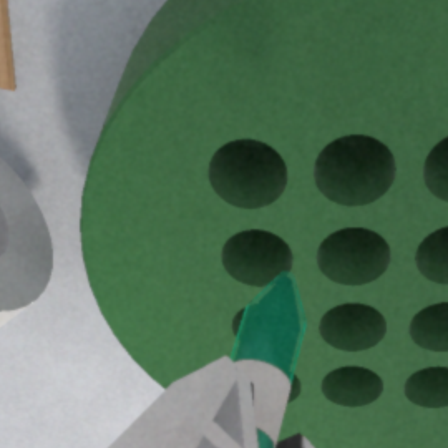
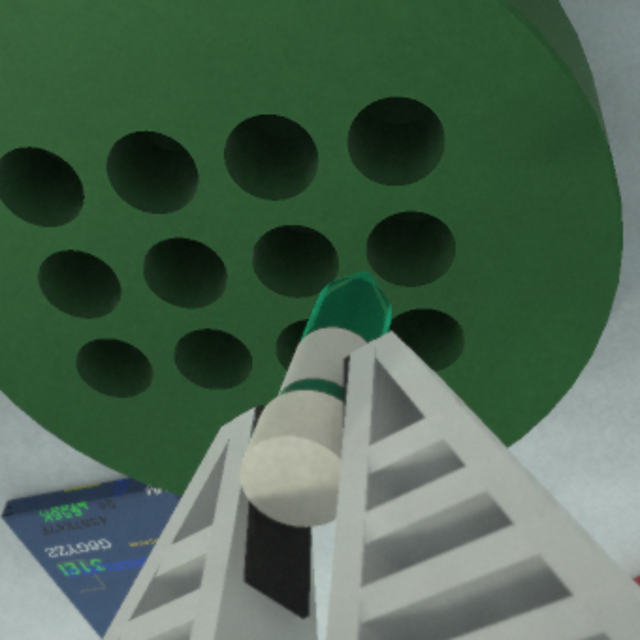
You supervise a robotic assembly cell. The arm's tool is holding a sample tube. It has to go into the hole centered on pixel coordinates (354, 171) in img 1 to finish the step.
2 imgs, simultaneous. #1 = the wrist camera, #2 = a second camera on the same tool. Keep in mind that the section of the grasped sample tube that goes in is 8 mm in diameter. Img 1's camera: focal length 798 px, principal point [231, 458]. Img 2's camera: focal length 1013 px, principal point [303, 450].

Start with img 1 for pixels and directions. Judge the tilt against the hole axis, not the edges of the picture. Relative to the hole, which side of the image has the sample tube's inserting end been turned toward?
Right
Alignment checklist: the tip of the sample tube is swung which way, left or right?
right
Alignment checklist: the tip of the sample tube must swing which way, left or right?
left
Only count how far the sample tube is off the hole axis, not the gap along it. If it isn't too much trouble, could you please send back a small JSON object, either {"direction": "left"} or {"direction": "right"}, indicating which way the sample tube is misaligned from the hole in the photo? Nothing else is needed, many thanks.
{"direction": "left"}
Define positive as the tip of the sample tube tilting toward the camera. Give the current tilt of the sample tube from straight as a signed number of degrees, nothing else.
6
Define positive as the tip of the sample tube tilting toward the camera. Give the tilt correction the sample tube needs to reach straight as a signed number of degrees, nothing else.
-6
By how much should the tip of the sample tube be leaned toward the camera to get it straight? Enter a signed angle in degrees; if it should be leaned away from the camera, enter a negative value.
-6°
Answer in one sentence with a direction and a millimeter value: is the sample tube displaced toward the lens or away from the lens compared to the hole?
It is displaced 4 mm away from the lens.
